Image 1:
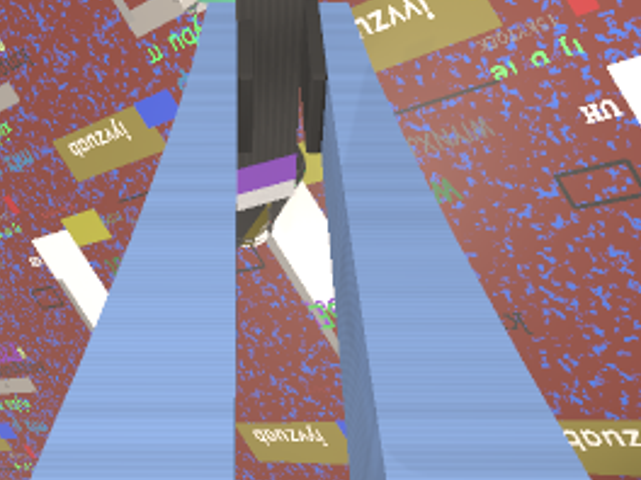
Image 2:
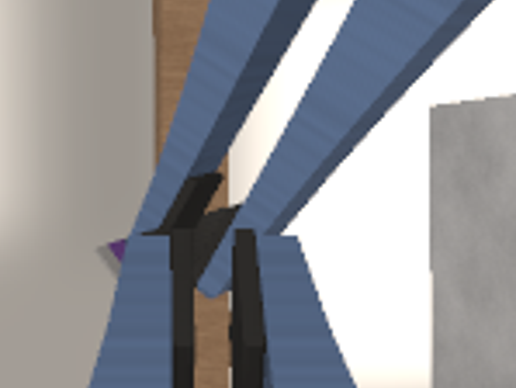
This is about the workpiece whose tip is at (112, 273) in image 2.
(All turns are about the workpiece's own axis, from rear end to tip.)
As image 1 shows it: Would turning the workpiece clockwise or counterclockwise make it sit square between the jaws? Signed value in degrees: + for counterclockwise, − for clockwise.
-20
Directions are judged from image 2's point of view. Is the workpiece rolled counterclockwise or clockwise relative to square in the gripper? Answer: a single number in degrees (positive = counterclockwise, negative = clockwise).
-20
